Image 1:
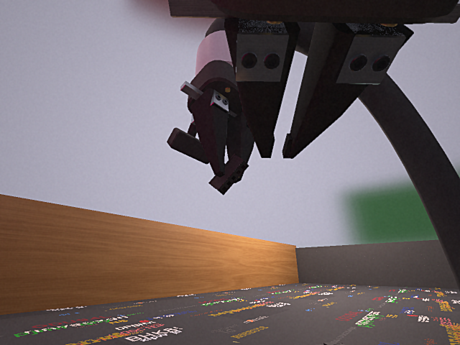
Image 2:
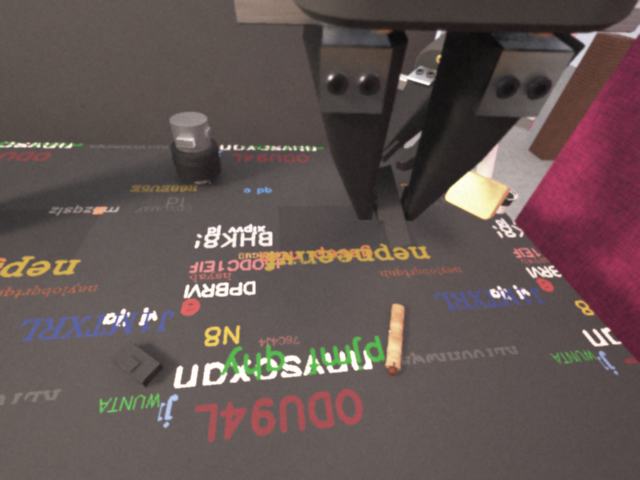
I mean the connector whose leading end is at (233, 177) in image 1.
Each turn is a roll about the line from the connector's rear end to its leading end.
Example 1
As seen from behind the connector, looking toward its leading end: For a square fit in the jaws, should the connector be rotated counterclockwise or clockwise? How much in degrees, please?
clockwise, 16°

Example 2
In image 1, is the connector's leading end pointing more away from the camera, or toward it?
toward

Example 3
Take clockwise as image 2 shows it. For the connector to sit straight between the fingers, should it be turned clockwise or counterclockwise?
clockwise

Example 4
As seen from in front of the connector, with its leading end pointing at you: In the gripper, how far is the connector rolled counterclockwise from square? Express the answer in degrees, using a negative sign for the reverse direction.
-16
